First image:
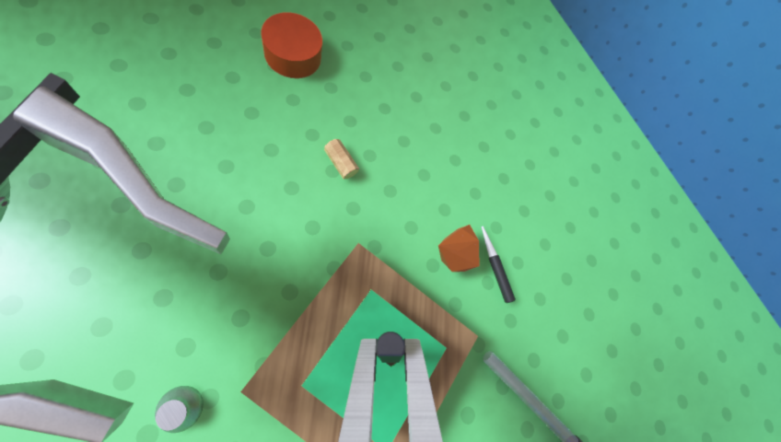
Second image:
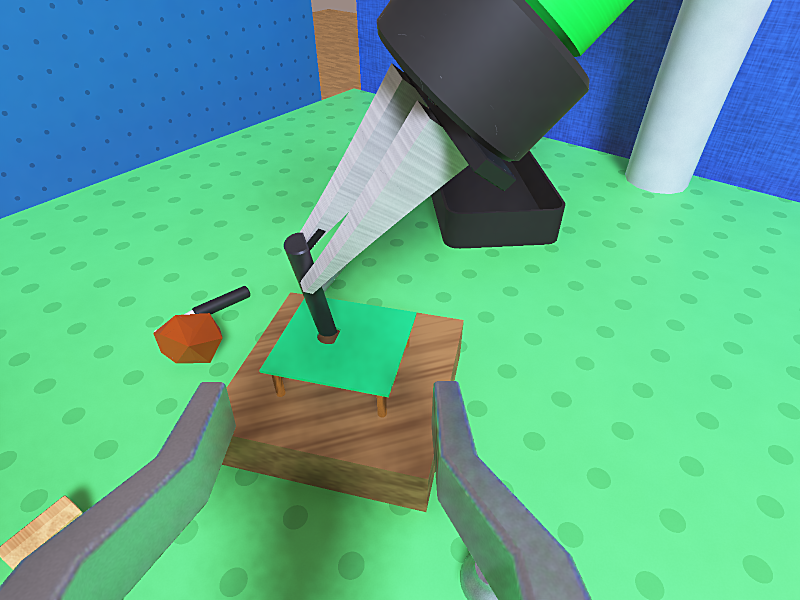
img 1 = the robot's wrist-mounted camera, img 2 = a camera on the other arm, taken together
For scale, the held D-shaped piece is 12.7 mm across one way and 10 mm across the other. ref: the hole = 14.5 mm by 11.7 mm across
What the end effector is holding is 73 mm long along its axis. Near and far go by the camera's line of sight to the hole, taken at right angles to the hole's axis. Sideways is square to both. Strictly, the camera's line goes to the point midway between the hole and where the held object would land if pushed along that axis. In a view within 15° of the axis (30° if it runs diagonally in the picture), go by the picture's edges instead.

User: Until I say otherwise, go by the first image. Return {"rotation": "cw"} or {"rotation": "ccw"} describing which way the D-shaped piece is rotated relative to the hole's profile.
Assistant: {"rotation": "ccw"}
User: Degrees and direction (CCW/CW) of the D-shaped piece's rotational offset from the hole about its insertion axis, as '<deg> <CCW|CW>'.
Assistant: 35 CCW
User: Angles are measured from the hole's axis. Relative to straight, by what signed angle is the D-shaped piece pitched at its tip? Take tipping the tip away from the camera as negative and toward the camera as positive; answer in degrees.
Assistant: -17°
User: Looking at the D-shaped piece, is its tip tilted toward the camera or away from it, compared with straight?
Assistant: away
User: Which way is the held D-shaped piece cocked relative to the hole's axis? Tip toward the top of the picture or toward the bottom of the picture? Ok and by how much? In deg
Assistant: down, 3 degrees
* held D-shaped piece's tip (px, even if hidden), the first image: [390, 356]
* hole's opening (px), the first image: [388, 355]
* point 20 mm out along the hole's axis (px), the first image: [396, 359]
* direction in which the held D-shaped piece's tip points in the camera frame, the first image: [0.00, 0.43, 0.90]
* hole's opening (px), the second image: [329, 335]
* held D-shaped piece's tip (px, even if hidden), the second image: [328, 327]
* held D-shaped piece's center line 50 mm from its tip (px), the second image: [309, 273]
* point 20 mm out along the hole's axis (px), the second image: [326, 308]
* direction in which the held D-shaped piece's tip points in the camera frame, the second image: [0.05, 0.54, 0.84]
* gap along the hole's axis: 0.60 cm
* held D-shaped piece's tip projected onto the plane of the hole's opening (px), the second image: [329, 335]
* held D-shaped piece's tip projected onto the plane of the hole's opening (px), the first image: [388, 355]
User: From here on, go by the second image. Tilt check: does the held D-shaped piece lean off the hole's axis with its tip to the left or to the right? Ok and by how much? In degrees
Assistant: right, 6 degrees
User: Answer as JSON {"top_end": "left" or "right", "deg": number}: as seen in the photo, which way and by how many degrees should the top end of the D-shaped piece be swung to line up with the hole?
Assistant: {"top_end": "right", "deg": 6}
